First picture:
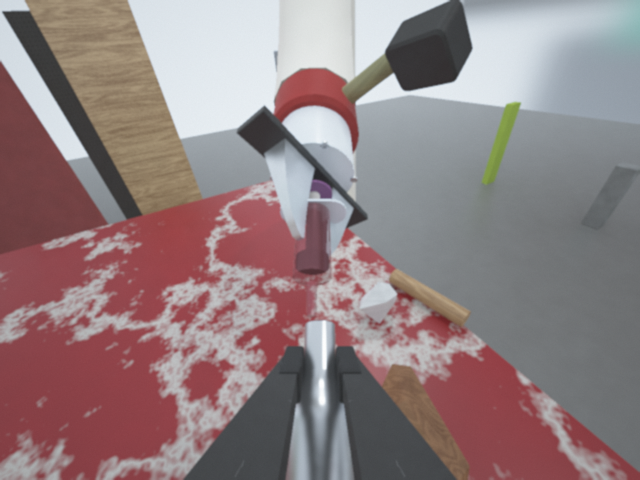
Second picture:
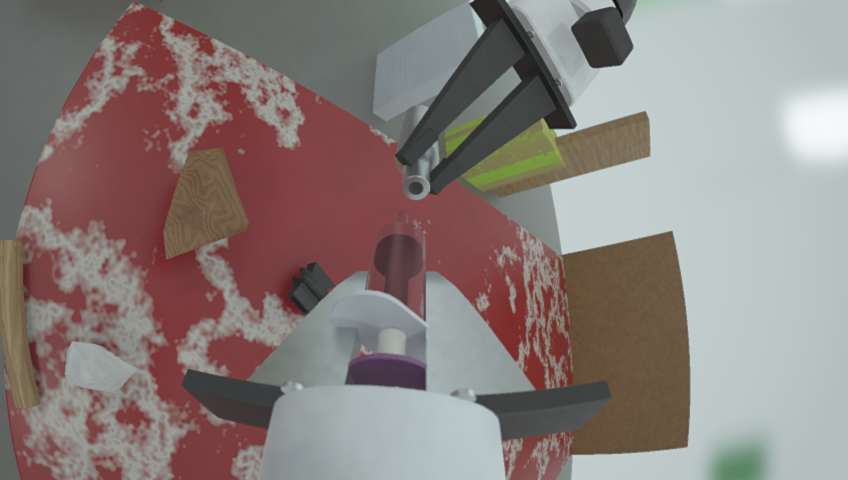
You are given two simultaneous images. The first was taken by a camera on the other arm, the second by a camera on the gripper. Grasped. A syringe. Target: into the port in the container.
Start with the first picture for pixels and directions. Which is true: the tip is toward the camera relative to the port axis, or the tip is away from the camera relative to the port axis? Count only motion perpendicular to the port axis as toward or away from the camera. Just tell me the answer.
away
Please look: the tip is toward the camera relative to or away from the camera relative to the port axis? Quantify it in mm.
away, 10 mm
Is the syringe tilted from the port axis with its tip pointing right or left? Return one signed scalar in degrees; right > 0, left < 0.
0.0
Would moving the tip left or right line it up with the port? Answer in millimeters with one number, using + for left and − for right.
-4
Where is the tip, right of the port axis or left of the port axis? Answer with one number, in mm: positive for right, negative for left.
-4
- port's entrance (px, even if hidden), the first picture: (320, 324)
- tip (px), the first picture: (311, 316)
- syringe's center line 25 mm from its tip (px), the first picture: (312, 269)
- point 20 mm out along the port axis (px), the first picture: (320, 281)
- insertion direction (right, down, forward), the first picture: [0.00, 0.82, -0.57]
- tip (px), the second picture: (402, 214)
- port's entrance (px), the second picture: (415, 188)
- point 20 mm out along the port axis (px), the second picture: (414, 212)
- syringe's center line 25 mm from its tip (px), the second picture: (399, 250)
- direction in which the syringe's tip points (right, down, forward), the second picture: [0.00, -0.62, 0.79]
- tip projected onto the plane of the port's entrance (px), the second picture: (403, 206)
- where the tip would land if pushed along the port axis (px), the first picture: (311, 331)
